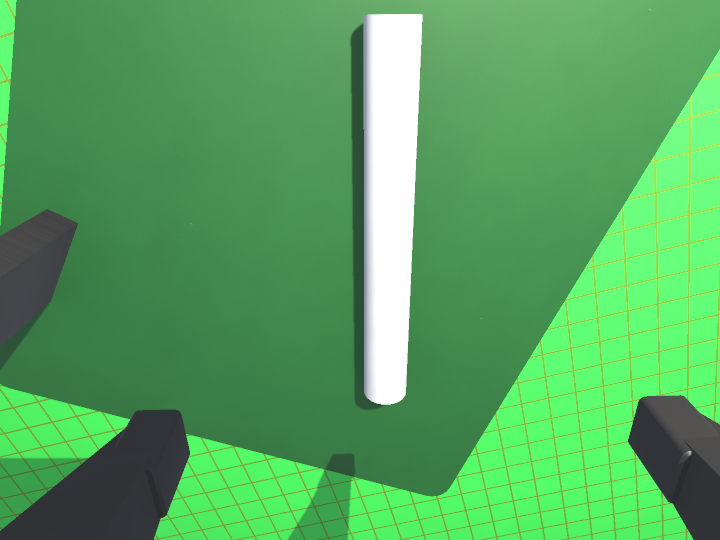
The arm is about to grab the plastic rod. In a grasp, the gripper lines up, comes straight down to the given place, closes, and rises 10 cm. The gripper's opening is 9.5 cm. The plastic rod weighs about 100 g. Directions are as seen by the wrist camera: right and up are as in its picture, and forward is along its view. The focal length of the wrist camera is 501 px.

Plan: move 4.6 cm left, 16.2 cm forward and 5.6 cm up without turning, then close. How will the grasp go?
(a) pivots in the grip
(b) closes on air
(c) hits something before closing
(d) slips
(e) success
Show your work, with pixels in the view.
Open fingertips: (206, 229) and (383, 224)
Their height above the table: 1.0 cm
Way in: a finger hits the plastic rod at (390, 223).
Answer: c

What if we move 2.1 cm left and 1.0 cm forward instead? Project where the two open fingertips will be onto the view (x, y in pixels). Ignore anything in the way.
(112, 418) and (518, 406)

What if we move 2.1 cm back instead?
(144, 472) and (698, 456)
